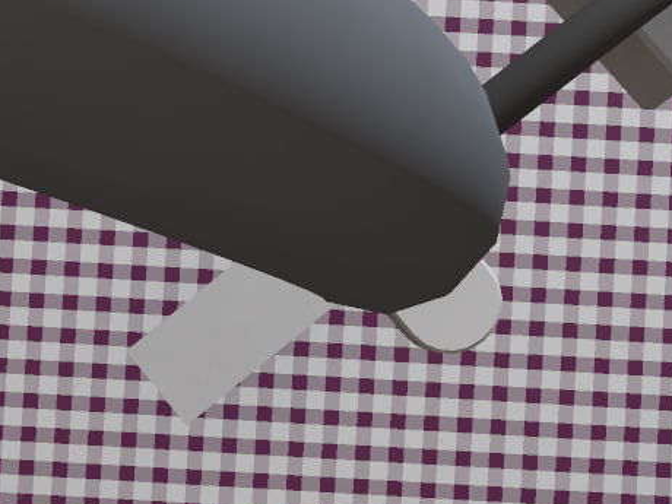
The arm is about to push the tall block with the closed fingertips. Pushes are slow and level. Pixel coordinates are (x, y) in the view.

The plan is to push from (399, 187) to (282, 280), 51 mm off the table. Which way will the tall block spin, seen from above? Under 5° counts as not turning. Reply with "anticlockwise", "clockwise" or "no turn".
no turn
